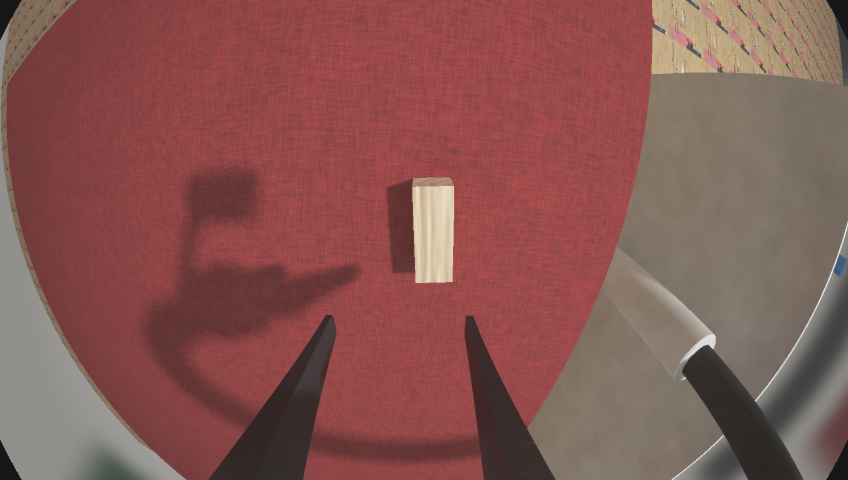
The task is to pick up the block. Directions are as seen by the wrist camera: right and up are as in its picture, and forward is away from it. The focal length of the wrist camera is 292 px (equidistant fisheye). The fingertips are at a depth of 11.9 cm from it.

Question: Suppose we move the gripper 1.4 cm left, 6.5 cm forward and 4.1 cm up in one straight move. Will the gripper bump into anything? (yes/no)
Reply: yes

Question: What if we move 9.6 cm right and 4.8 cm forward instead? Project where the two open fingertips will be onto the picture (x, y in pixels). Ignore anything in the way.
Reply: (518, 299) and (595, 293)

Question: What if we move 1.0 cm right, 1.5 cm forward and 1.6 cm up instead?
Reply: (363, 283) and (482, 281)

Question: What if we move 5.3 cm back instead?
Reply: (280, 374) and (492, 380)

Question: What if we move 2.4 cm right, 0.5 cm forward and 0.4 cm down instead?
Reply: (390, 331) and (514, 327)

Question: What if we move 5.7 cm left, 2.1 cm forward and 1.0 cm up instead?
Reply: (250, 287) and (344, 291)

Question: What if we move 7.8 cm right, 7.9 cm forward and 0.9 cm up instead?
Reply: (481, 279) and (554, 276)

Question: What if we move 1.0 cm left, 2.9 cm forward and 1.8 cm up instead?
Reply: (331, 273) and (438, 273)

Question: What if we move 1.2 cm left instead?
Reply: (310, 321) and (438, 324)
